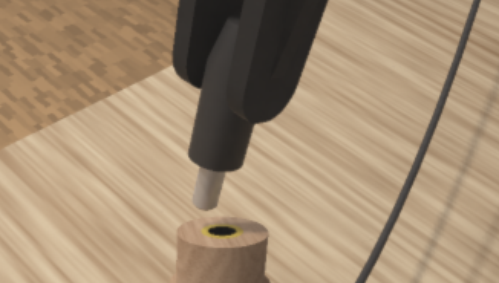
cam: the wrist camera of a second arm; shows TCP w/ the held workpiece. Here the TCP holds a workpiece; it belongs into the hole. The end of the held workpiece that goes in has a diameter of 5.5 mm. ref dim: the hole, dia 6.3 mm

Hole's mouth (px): x=222, y=231
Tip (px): x=203, y=205
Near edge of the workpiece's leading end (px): x=203, y=210
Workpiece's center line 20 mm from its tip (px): x=226, y=114
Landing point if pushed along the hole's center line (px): x=203, y=229
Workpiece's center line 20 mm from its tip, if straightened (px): x=206, y=106
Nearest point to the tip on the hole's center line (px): x=223, y=207
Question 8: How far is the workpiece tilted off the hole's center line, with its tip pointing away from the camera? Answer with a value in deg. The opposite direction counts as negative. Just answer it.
12.7
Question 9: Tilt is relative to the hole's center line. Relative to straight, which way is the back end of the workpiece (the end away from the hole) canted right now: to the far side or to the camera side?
Camera side
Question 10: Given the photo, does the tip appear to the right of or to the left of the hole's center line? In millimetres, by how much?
Left, 4.1 mm
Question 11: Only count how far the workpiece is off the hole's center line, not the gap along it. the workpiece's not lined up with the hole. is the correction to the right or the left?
to the right
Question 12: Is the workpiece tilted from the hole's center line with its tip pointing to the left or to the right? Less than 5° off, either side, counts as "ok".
Left
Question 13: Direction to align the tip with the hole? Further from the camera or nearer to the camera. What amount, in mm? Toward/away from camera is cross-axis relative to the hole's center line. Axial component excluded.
Nearer, 1.0 mm
